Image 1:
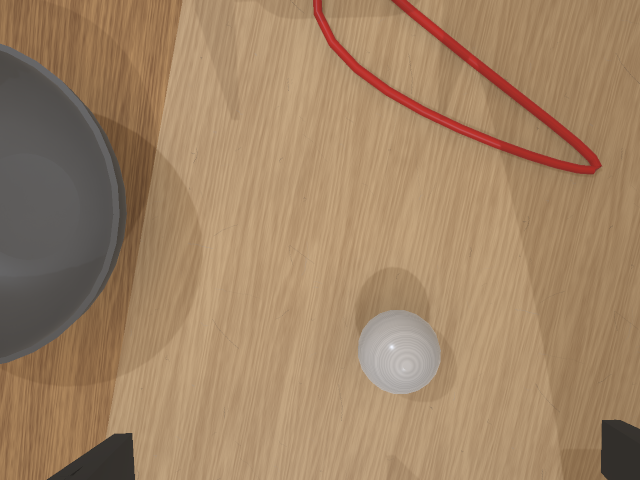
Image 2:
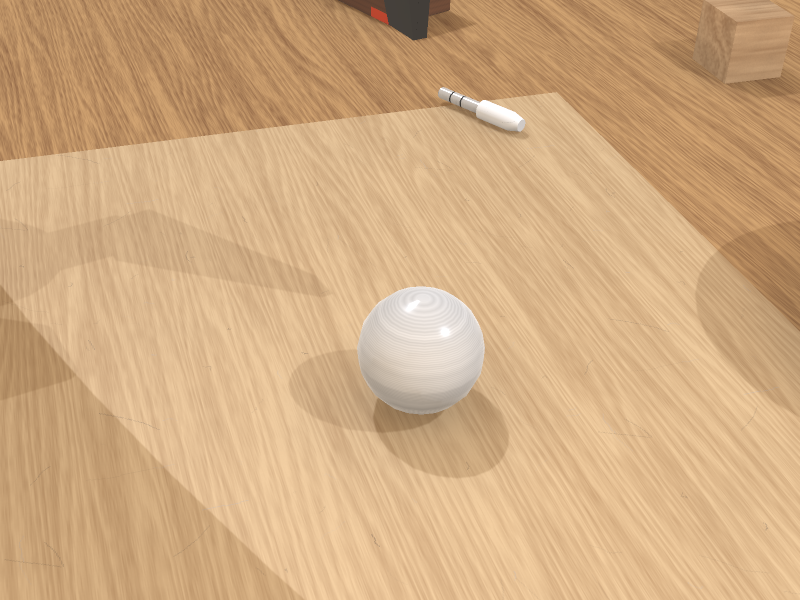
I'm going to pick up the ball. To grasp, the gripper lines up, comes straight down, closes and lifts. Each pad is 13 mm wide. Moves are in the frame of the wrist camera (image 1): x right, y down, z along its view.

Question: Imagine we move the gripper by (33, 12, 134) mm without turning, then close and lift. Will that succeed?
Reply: Yes
